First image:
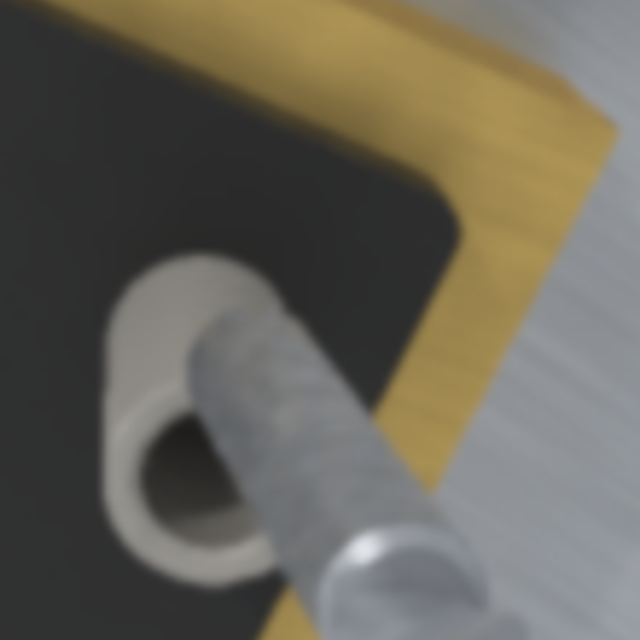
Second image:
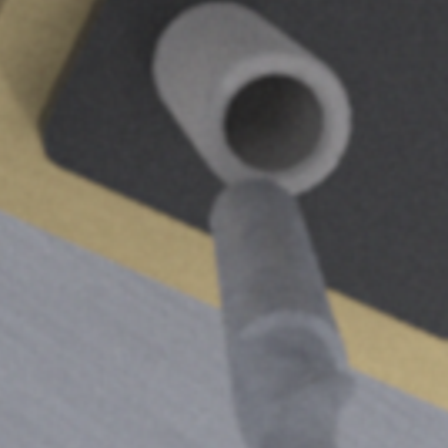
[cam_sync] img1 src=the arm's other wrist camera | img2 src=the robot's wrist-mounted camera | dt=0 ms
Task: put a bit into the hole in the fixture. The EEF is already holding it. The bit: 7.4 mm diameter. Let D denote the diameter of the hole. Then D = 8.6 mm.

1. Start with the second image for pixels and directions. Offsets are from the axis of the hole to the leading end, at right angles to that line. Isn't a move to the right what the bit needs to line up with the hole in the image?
Yes

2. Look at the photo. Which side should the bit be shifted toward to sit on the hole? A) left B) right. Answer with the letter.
B

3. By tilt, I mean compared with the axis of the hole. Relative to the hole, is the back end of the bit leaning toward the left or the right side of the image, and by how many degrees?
Toward the left side, 8 degrees

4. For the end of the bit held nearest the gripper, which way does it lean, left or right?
left

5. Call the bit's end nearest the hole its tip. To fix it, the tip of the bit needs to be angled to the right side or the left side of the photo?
It needs to be angled to the left side.

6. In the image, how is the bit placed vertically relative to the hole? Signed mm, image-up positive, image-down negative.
-8 mm

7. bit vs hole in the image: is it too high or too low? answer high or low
low

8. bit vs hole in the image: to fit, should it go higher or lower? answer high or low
high
